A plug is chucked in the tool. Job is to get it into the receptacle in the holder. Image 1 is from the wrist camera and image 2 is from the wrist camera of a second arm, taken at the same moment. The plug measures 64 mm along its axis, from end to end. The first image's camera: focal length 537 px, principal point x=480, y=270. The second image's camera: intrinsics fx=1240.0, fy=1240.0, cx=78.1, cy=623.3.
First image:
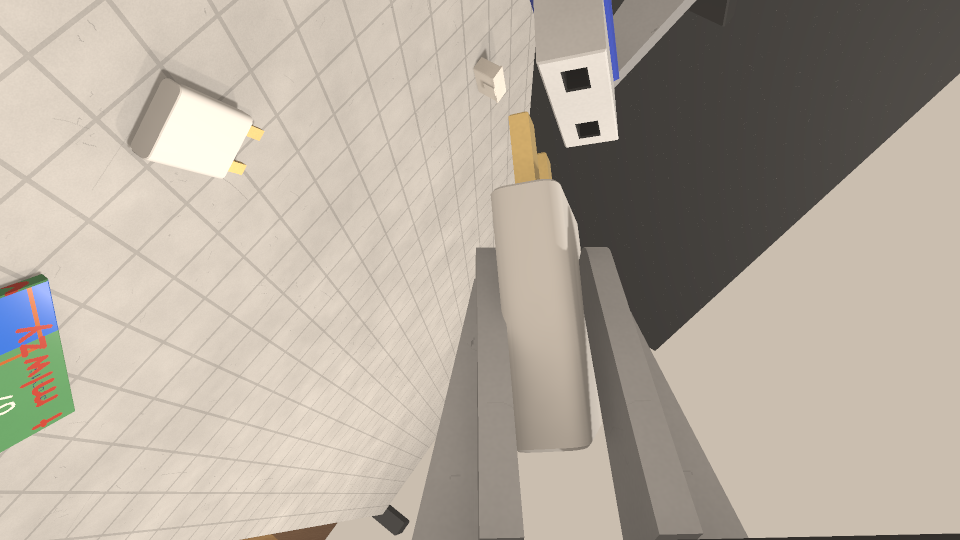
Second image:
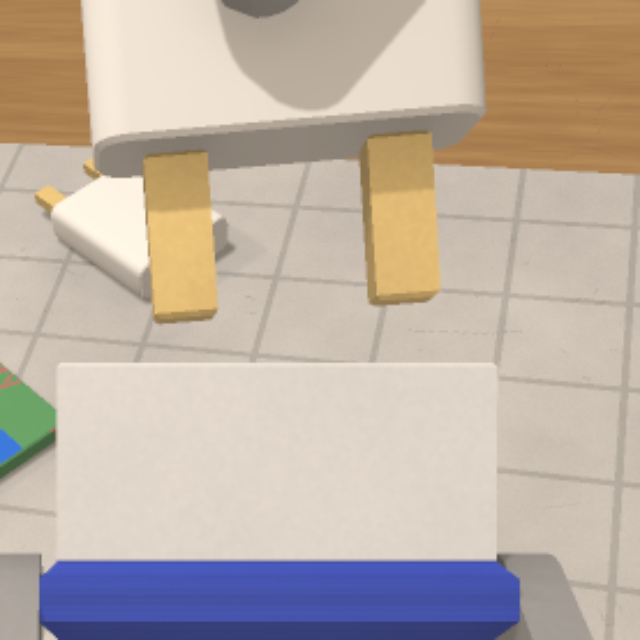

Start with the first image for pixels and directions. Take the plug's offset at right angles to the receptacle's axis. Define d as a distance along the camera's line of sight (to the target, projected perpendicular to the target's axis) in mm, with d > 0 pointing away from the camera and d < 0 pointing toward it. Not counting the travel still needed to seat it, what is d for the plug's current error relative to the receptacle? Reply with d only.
-3
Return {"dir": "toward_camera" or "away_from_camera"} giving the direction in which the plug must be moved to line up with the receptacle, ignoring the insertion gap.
{"dir": "away_from_camera"}
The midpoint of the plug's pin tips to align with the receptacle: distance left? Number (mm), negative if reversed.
-12
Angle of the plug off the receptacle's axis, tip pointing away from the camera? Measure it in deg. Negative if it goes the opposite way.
-4
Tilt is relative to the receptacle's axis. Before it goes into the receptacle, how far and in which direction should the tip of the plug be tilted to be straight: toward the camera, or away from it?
4° away from the camera
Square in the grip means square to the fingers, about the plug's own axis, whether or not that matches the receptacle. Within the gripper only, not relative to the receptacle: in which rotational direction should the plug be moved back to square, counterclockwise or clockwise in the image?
Clockwise
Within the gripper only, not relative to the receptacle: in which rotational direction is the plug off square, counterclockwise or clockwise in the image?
Counterclockwise
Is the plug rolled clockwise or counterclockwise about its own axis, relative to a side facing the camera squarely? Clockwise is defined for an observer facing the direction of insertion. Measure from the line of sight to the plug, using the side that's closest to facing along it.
Counterclockwise
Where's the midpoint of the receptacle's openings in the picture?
x=582, y=107
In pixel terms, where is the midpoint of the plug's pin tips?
x=531, y=139
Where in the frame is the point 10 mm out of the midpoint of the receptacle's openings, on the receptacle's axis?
x=585, y=147
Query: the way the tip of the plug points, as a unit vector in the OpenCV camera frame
[-0.08, -0.98, 0.19]
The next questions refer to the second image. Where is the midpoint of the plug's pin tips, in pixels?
x=294, y=310
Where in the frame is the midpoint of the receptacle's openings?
x=265, y=375
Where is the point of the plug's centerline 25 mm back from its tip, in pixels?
x=277, y=55
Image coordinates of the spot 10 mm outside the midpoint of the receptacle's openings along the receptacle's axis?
x=265, y=266
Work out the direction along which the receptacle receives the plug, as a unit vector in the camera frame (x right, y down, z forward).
[0.00, 1.00, 0.02]
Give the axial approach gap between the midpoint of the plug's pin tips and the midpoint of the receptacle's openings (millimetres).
9 mm
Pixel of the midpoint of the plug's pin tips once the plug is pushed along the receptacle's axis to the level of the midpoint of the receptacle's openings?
x=294, y=395
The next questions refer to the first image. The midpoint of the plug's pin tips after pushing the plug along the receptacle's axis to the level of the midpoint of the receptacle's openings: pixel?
x=529, y=105
